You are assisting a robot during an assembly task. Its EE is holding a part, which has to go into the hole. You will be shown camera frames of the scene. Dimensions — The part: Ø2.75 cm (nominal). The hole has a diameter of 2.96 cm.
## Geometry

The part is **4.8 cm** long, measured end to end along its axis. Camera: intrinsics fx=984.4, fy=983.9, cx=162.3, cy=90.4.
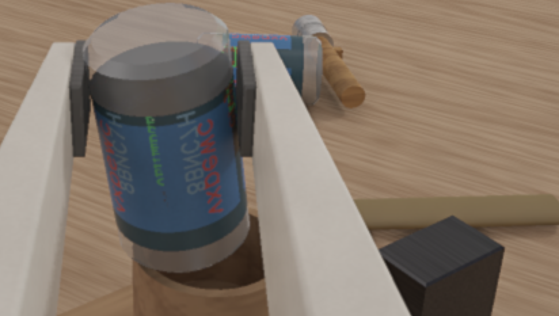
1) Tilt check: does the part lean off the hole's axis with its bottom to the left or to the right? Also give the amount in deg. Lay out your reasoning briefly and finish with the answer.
Bottom at [185, 234]
30 mm back along its center line: [166, 115]
If it were straight, that would be at [187, 108]
The difference has a component of 20.7 px to the left
At about 5.13 px/mm, that's 20.7 / 5.13 = 4.0 mm
Its top leans asin(4.0 / 30) = 8° that way, so its bottom points to the right
Answer: Right, 8°
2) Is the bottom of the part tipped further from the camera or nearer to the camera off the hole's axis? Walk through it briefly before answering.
Bottom at [185, 234]
30 mm back along its center line: [166, 115]
If it were straight, that would be at [187, 108]
The difference has a component of 5.9 px nearer to the camera
At about 2.43 px/mm, that's 5.9 / 2.43 = 2.4 mm
Its top leans asin(2.4 / 30) = 5° that way, so its bottom points further from the camera
Answer: Further
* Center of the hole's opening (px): [213, 245]
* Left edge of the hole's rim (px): [143, 242]
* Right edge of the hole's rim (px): [283, 248]
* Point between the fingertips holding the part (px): [162, 74]
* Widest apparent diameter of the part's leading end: 111 px
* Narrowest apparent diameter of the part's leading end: 71 px
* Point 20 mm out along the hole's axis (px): [216, 164]
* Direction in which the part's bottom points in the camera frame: [0.13, 0.85, 0.52]
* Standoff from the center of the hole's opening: 2.7 mm
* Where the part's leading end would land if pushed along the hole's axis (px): [184, 244]
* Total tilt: 9°
